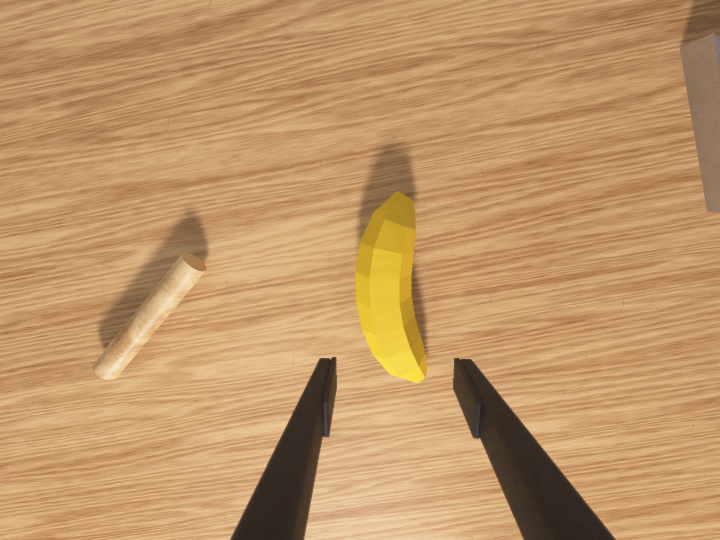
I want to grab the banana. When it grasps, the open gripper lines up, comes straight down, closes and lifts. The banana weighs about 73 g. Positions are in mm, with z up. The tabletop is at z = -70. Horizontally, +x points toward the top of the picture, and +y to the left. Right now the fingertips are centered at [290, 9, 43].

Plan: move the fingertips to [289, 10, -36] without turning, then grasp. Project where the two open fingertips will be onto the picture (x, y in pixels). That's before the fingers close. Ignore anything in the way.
[345, 310] and [422, 310]

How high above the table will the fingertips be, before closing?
34 mm

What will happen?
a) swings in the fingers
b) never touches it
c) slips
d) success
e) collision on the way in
b

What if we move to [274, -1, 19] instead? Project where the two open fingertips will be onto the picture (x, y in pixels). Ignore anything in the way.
[362, 379] and [461, 379]

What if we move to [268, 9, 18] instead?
[341, 390] and [439, 391]

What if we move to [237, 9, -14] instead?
[346, 411] and [426, 411]
